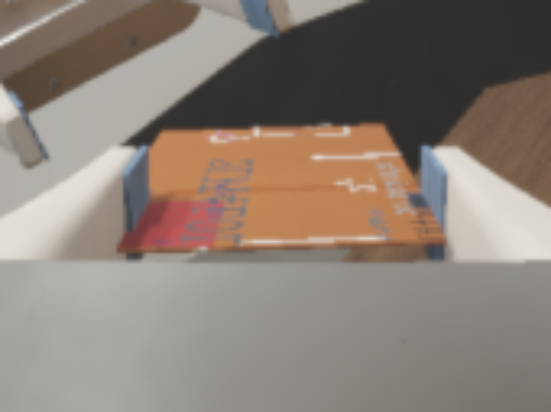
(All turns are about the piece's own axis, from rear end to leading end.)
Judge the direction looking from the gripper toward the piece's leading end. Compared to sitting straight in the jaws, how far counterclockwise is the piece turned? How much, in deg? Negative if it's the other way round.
2
